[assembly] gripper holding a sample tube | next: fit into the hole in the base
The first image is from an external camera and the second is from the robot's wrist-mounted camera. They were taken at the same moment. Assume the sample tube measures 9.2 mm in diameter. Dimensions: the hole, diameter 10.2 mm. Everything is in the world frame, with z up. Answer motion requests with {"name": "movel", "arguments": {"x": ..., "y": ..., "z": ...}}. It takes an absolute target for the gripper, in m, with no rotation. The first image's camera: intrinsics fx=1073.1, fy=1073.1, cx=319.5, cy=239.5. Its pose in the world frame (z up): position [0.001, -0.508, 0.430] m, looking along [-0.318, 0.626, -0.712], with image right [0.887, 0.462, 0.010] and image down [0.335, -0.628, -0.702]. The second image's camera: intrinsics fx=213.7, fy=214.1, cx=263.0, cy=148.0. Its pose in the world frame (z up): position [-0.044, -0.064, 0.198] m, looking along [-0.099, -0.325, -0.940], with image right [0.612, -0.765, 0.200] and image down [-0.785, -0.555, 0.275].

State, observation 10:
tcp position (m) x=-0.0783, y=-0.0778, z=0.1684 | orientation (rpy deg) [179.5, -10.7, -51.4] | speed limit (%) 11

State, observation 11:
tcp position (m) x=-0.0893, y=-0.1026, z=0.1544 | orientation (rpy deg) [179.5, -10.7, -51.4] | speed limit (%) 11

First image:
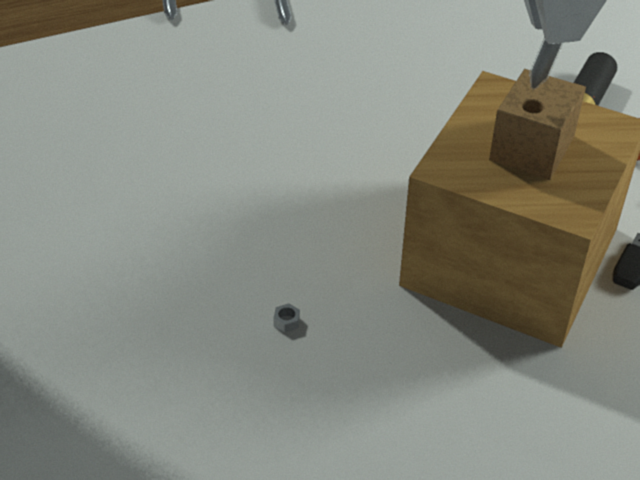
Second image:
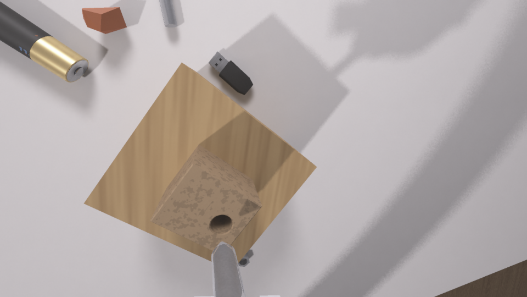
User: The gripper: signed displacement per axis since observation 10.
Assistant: x=-0.0110, y=-0.0248, z=-0.0140

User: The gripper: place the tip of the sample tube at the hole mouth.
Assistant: {"name": "movel", "arguments": {"x": -0.0881, "y": -0.1017, "z": 0.1436}}
